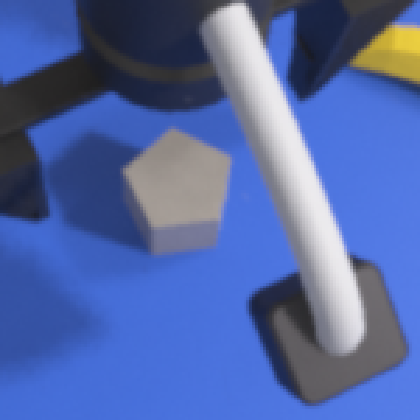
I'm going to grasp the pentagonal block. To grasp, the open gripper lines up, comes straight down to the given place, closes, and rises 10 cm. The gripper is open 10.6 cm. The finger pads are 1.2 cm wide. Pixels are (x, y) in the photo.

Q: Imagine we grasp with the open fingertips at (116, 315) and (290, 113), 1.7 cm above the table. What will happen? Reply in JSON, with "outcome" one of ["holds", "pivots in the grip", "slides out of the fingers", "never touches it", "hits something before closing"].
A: {"outcome": "holds"}
